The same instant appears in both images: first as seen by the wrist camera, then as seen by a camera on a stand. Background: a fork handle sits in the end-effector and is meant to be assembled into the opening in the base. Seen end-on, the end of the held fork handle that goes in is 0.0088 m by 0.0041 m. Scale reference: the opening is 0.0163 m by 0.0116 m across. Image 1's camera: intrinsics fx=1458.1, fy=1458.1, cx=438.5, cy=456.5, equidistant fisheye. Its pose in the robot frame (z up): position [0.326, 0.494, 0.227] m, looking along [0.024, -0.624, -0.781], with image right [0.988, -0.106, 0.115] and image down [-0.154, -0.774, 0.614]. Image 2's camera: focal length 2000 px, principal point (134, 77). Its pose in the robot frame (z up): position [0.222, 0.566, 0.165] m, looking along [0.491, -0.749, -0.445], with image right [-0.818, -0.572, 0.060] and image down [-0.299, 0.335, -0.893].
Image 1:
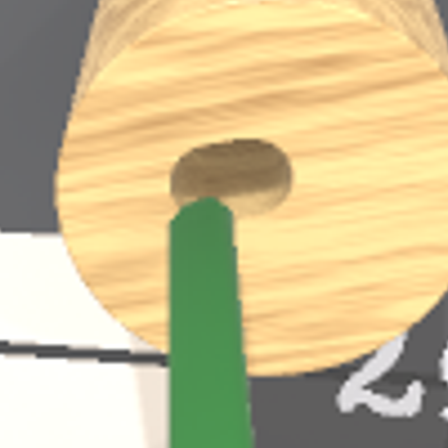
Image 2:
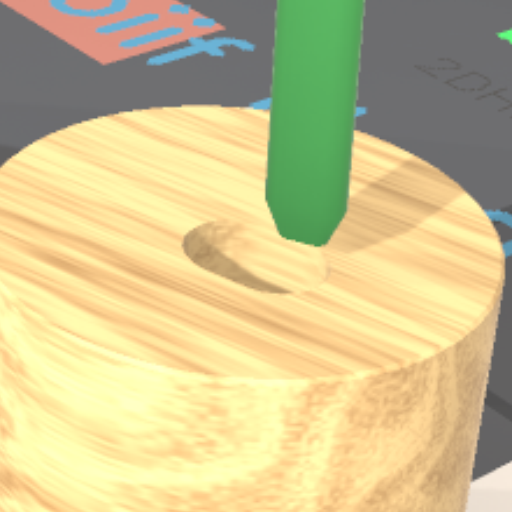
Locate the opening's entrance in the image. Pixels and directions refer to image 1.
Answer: (231, 180)
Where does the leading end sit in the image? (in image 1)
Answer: (199, 208)
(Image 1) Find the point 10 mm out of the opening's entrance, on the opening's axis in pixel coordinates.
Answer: (230, 217)
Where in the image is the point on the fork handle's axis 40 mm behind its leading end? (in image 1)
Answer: (207, 384)
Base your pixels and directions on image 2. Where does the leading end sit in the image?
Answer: (303, 237)
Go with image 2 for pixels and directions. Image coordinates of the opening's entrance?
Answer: (256, 255)
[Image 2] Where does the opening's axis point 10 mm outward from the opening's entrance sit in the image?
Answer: (264, 172)
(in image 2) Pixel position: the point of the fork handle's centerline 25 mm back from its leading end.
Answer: (319, 15)
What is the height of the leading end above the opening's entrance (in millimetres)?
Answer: 3.3 mm
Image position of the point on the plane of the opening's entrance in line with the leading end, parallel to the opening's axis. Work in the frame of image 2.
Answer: (300, 264)
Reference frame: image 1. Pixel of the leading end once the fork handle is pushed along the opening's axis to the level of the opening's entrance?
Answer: (200, 196)
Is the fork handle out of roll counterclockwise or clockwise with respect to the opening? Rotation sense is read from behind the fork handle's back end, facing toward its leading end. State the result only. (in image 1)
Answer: counterclockwise
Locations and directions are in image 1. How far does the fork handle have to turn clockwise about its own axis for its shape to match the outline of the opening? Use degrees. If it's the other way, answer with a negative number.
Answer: 8
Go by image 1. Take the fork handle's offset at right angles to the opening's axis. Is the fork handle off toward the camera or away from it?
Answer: away
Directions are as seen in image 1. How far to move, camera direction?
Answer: 2.5 mm toward the camera.
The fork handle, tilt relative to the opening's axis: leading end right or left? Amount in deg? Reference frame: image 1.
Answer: left, 2°
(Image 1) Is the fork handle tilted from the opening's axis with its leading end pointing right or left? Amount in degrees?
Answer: left, 2°
